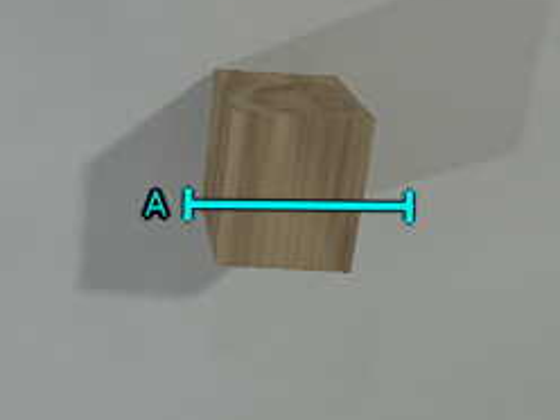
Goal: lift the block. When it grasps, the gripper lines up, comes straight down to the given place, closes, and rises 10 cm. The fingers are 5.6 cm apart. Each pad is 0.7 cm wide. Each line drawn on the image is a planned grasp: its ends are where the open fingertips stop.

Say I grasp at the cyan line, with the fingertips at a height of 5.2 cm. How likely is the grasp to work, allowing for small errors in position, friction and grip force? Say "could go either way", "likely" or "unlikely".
unlikely
